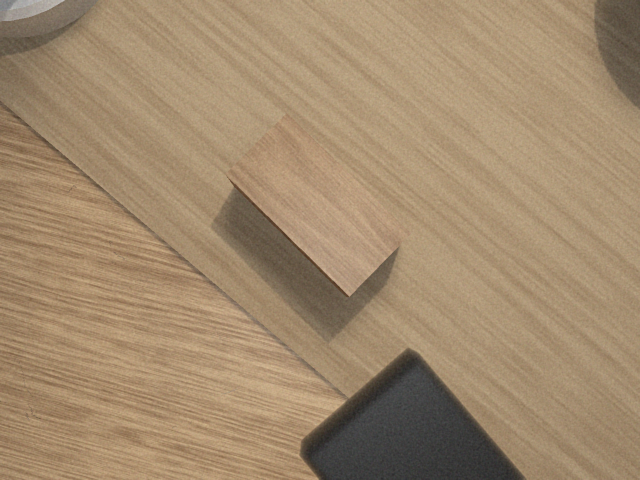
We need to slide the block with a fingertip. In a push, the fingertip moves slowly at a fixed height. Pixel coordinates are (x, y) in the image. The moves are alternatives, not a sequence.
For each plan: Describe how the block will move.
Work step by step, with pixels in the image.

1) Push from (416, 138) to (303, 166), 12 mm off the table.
Center of mass: (317, 208)
Looking along the push, its line passes 18 mm right of the center of mass.
Pushing on the right turns it counterclockwise.
Answer: It slides, and turns counterclockwise by about 20° (seen from above).

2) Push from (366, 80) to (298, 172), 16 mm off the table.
Center of mass: (317, 208)
Looking along the push, its line passes 14 mm right of the center of mass.
Pushing on the right turns it counterclockwise.
Answer: It slides, and turns counterclockwise by about 20° (seen from above).
